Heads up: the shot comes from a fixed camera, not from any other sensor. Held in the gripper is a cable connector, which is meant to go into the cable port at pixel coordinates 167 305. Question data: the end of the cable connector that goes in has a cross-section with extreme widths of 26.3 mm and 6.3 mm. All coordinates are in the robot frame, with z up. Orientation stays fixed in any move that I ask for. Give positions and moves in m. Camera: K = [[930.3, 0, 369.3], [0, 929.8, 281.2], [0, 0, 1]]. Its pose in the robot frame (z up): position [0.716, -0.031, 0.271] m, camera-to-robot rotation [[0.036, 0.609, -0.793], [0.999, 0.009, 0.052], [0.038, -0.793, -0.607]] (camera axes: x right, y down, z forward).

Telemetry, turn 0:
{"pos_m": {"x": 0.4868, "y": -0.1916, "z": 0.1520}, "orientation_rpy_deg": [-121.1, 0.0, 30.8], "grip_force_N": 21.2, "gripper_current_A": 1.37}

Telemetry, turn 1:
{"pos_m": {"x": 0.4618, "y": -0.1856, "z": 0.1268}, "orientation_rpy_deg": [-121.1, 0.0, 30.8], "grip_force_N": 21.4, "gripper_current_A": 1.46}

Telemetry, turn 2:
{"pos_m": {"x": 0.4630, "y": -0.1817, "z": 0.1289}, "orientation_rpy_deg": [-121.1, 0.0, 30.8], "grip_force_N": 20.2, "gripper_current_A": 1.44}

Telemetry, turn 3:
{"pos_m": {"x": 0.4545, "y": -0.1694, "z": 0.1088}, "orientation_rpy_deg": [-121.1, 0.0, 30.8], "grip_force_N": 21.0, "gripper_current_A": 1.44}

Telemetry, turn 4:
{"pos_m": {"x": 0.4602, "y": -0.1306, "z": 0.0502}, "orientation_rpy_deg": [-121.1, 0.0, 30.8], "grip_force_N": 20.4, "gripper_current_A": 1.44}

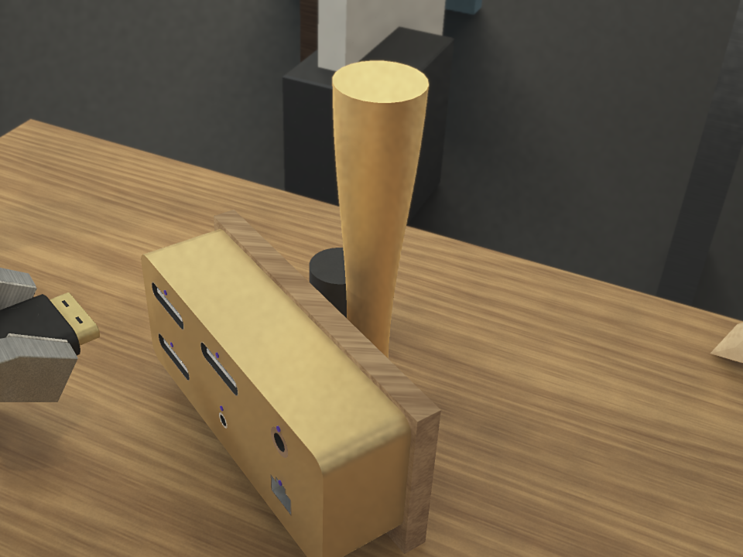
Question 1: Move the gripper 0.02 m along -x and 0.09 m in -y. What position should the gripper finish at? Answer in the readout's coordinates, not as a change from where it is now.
{"x": 0.4402, "y": -0.2206, "z": 0.0502}
